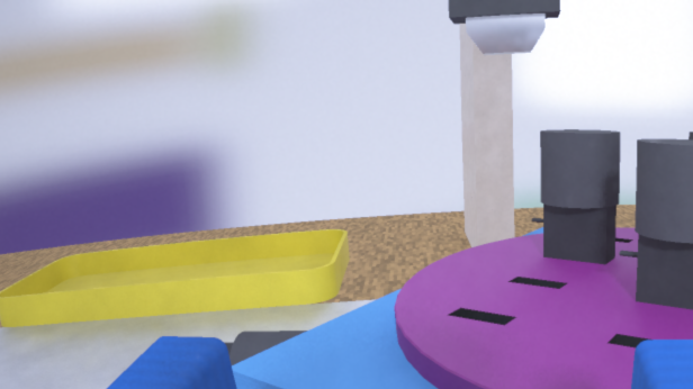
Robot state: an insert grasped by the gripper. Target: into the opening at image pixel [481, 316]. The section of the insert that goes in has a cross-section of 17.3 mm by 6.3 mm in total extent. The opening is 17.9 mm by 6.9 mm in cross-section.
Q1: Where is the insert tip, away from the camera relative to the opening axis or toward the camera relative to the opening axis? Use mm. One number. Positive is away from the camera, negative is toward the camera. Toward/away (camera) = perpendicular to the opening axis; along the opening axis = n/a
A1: -14.9
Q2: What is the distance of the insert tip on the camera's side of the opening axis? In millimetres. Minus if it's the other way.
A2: 14.9
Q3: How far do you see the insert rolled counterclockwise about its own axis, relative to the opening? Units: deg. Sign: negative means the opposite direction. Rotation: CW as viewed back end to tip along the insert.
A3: 27.3
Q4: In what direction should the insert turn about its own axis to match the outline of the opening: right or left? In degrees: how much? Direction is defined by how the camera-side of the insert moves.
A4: 27.3° left
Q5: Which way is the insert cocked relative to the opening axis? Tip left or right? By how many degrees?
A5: 2.2° right
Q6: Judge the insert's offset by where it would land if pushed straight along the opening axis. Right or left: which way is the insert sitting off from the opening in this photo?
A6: right
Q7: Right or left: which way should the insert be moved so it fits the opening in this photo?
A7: left
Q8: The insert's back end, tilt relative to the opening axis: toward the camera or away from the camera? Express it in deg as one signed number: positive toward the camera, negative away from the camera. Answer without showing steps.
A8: -1.2
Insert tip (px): x=507, y=53
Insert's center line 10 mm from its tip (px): x=505, y=10
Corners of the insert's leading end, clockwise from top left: x=483, y=53, x=531, y=51, x=531, y=52, x=484, y=55
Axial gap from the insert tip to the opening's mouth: 67.3 mm
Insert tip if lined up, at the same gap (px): x=474, y=58
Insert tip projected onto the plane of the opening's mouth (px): x=512, y=335
